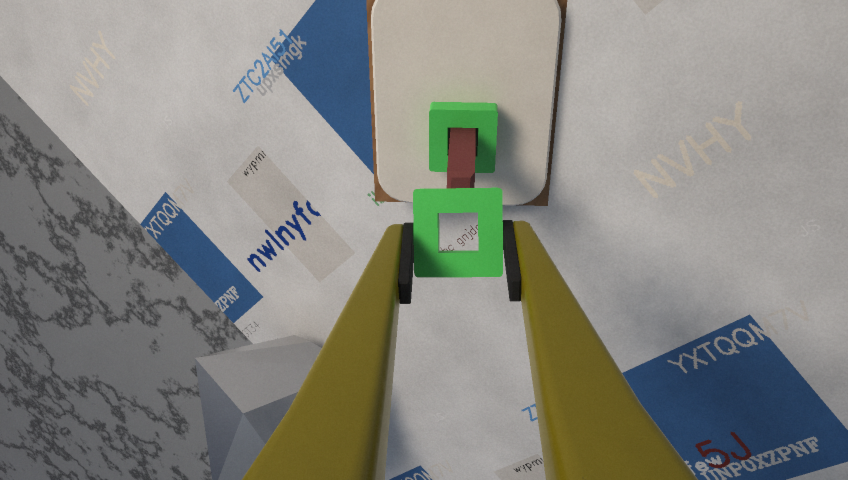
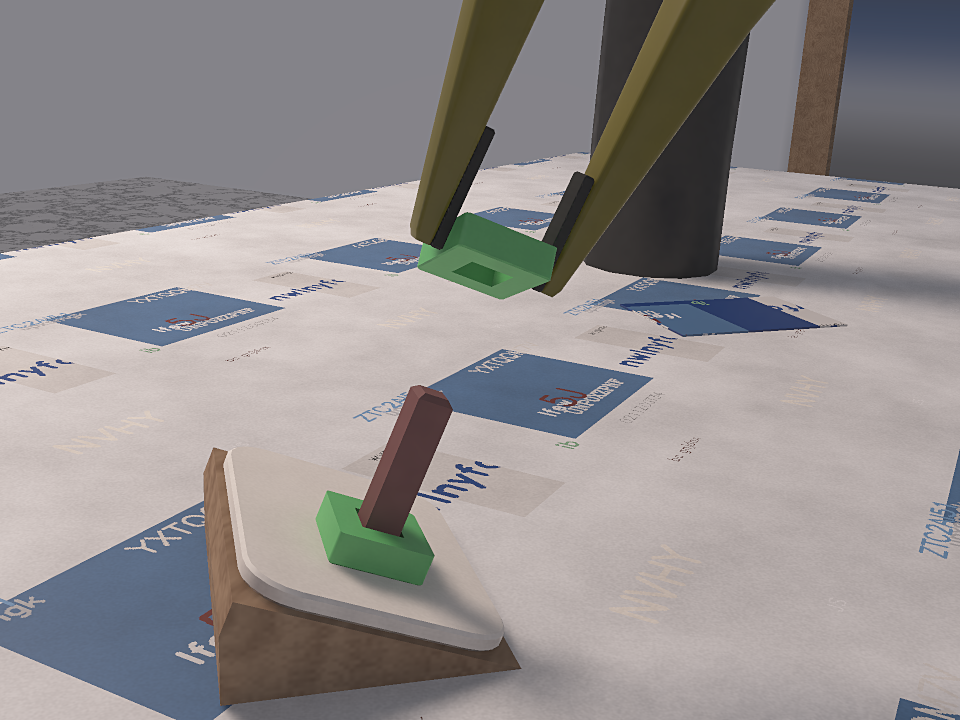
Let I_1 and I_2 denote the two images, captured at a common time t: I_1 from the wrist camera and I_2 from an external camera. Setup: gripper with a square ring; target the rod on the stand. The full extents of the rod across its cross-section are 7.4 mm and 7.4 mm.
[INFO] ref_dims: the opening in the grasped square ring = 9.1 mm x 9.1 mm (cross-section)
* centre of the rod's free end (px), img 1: (460, 186)
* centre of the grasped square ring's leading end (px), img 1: (458, 231)
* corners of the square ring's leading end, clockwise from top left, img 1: (415, 188), (501, 187), (502, 273), (416, 273)
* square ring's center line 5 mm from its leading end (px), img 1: (458, 232)
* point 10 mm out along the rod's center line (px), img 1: (459, 203)
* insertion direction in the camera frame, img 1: [0.06, -0.52, 0.85]
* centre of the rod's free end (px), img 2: (433, 392)
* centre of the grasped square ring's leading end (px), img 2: (482, 274)
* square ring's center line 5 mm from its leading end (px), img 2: (487, 250)
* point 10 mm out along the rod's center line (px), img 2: (453, 346)
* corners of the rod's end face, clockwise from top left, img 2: (419, 384), (442, 392), (448, 400), (425, 392)
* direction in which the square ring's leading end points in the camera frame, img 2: [-0.21, 0.94, -0.26]
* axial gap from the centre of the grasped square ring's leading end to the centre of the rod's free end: 25 mm
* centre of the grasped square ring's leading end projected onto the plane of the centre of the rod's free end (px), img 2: (433, 391)
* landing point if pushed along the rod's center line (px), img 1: (460, 183)

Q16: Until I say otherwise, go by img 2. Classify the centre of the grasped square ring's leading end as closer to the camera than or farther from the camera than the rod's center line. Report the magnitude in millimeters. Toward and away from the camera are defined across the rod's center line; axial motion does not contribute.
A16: 1 mm farther

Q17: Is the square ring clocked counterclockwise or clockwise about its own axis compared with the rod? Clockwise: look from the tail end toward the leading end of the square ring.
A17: counterclockwise

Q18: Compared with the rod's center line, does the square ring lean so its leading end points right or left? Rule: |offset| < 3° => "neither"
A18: right

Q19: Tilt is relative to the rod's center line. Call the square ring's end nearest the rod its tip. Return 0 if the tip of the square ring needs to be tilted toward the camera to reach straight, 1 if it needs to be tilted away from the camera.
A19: 1

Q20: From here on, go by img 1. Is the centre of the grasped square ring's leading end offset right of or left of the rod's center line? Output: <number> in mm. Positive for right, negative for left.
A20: 0

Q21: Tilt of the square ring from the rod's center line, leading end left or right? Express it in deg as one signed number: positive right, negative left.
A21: 1.4

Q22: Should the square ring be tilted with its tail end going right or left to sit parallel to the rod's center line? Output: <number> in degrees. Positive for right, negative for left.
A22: 1.4
